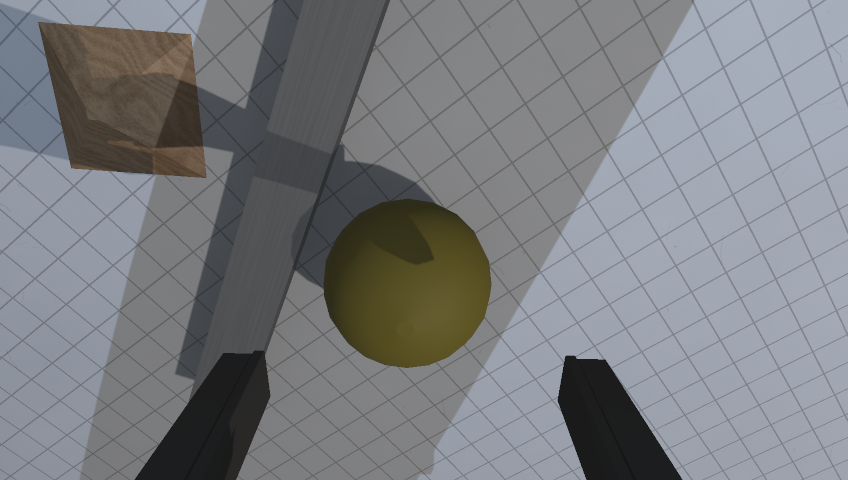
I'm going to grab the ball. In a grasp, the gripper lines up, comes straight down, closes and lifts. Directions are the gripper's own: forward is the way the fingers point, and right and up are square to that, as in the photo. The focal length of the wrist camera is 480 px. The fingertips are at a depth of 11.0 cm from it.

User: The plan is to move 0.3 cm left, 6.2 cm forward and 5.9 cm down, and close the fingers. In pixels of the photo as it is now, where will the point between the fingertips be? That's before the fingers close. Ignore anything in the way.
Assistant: [408, 390]

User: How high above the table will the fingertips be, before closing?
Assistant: 4.4 cm

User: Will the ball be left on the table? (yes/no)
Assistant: yes

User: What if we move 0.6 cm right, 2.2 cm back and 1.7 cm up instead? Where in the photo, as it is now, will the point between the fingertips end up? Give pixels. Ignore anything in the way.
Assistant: [447, 384]

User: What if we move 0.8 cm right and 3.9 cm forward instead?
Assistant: [443, 290]

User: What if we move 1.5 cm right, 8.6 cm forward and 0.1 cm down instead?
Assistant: [455, 232]

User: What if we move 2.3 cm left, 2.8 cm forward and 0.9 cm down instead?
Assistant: [335, 333]

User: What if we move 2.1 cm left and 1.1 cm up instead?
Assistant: [321, 333]

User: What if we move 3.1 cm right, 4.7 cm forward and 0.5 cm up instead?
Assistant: [514, 264]

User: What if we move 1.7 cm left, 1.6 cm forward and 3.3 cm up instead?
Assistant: [342, 214]
